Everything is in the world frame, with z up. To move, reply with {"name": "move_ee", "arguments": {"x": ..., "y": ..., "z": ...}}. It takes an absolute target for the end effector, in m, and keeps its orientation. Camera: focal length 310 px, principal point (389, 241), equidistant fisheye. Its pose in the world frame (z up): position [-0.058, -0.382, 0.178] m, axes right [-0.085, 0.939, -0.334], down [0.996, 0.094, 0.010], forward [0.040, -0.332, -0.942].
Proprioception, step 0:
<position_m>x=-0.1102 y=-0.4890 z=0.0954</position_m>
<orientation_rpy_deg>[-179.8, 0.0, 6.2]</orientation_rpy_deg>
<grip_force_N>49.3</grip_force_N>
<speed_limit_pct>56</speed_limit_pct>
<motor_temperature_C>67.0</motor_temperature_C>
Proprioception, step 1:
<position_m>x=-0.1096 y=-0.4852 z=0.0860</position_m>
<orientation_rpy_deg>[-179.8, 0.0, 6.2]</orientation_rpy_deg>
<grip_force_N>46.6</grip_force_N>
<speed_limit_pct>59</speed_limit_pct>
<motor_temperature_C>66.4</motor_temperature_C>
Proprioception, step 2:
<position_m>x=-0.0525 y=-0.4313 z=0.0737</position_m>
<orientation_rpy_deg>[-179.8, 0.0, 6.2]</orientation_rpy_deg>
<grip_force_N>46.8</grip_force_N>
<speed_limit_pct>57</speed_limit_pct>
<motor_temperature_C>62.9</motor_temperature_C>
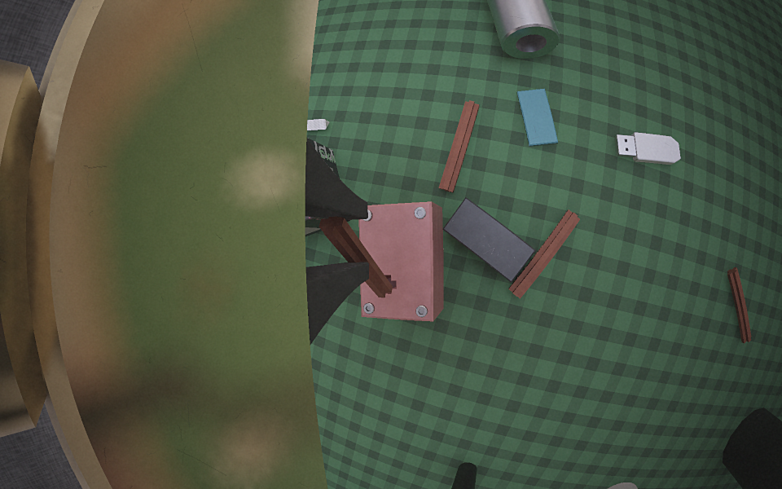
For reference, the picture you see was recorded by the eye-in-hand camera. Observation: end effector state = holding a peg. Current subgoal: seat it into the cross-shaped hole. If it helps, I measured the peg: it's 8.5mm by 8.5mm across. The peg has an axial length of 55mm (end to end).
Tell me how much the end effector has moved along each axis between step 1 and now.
x=0.0571 y=0.0539 z=-0.0123

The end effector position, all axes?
x=-0.0525 y=-0.4313 z=0.0737

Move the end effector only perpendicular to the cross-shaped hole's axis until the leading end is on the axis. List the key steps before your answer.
Now at x=-0.0525 y=-0.4313 z=0.0737
Move by x=0.0003 y=-0.0032 z=0.0000
x: -0.0525 + 0.0003 = -0.0522
y: -0.4313 - 0.0032 = -0.4345
z: 0.0737 + 0.0000 = 0.0737
Answer: {"name": "move_ee", "arguments": {"x": -0.0522, "y": -0.4345, "z": 0.0737}}

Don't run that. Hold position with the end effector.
{"name": "move_ee", "arguments": {"x": -0.0525, "y": -0.4313, "z": 0.0737}}
